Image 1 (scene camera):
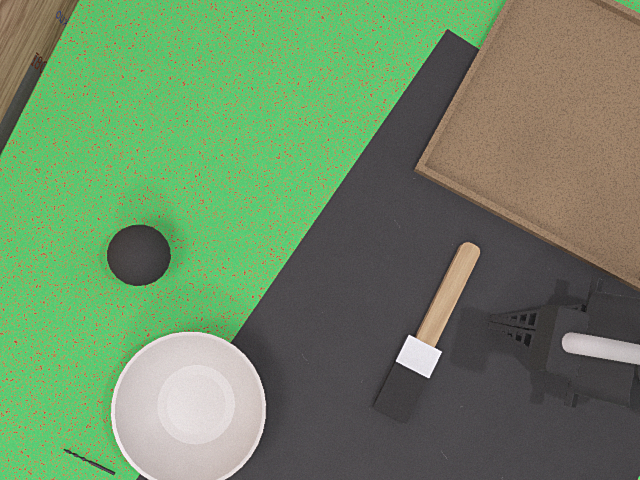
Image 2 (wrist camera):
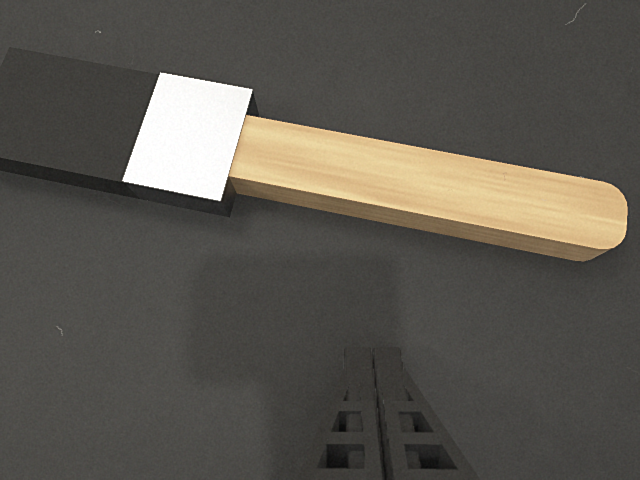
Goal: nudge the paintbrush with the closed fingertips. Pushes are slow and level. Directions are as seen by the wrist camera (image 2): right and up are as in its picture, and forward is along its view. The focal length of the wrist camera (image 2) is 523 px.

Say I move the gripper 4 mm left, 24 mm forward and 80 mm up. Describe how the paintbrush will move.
It slides, and turns counterclockwise by about 30° (seen from above).

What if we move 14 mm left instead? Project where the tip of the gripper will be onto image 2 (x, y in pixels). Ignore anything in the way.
(313, 357)

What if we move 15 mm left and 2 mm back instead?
(311, 359)

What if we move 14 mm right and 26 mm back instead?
(457, 388)
